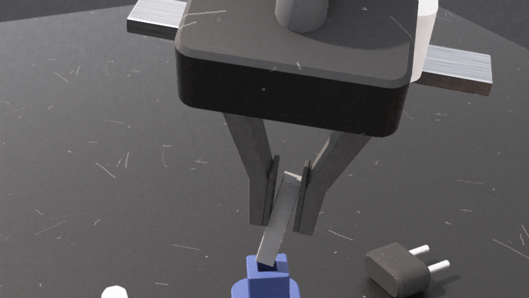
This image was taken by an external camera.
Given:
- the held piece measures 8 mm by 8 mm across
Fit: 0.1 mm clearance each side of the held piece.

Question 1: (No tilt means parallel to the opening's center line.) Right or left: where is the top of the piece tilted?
right
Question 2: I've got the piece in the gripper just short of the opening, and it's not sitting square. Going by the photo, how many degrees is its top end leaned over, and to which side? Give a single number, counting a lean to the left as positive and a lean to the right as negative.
-17°
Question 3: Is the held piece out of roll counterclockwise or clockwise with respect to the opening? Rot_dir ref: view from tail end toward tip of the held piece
clockwise
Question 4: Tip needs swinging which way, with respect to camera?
Toward the camera.
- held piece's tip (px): (265,259)
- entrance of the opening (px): (267,265)
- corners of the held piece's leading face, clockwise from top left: (258,251), (275,257), (272,267), (254,261)
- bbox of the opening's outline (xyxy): [257, 259, 277, 271]
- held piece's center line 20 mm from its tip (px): (278,221)
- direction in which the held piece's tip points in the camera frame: [-0.27, 0.85, 0.46]
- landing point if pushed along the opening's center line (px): (265,265)
